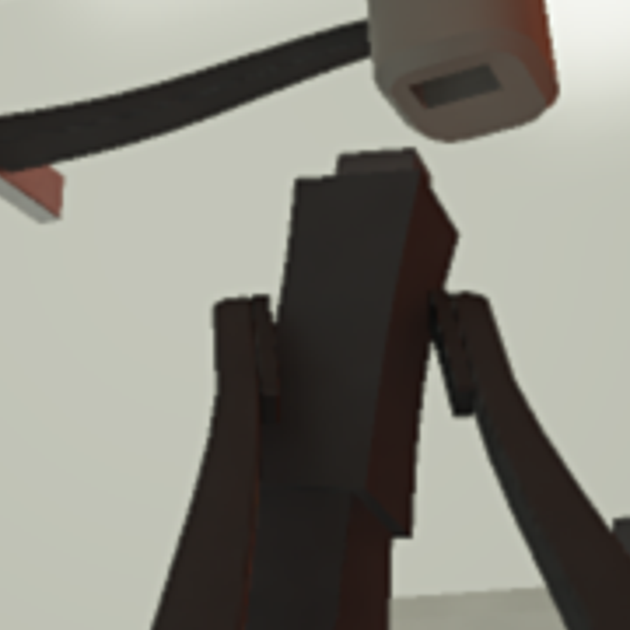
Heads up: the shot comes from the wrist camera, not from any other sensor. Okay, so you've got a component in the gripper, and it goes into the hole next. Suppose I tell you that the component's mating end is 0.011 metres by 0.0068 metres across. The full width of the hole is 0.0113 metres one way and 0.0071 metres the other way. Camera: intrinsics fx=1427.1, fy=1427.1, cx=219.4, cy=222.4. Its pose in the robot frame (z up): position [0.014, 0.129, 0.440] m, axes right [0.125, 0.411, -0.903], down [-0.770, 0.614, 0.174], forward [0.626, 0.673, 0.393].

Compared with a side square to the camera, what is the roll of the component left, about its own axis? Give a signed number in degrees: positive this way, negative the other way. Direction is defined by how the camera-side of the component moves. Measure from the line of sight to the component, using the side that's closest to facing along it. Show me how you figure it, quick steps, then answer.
Across its tip, its midline runs from [349, 166] to [423, 160]
Square to the camera, that would run from [347, 156] to [425, 170]
So it's rolled about 26° left
=> +26
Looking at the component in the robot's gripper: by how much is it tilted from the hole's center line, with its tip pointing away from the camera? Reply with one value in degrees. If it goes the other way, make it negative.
+5
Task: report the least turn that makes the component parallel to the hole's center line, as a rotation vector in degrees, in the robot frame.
[-3, -11, -8]
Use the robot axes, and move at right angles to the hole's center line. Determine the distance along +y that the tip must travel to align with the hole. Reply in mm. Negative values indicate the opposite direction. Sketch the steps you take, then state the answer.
Move right ≈ 10.2 mm, along [0.11, 0.24, -0.96]
Move farther from the camera ≈ 1.7 mm, along [0.24, 0.93, 0.26]
y: 10.2 × 0.24 + 1.7 × 0.93 = 4.0 mm
=> +4.0
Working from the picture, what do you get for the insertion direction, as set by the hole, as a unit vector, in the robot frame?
[0.96, -0.26, 0.04]
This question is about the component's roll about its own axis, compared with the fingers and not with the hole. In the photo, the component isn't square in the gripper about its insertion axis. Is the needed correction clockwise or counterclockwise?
Clockwise
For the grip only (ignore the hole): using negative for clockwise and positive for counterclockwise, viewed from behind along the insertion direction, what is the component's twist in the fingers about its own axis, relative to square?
27°
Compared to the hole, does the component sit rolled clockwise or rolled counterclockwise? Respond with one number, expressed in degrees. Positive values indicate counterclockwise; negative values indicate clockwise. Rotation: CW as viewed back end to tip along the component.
-1
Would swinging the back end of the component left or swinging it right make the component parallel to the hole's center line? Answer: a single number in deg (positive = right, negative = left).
+13
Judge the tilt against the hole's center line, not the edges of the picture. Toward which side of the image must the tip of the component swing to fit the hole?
Left
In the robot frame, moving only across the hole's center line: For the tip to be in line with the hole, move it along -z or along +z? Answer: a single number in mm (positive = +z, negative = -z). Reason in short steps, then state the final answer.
Move right ≈ 10.2 mm, along [0.11, 0.24, -0.96]
Move farther from the camera ≈ 1.7 mm, along [0.24, 0.93, 0.26]
z: 10.2 × -0.96 + 1.7 × 0.26 = -9.4 mm
=> -9.4
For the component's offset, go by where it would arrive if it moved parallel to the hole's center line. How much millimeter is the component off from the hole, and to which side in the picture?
10.2 mm to the left
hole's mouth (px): [455, 87]
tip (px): [386, 163]
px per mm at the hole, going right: 7.5
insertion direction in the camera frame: [-0.03, -0.89, 0.45]
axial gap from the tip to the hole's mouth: 11.5 mm
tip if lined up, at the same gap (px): [464, 161]
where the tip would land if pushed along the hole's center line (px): [379, 89]
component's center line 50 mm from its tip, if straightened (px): [419, 539]
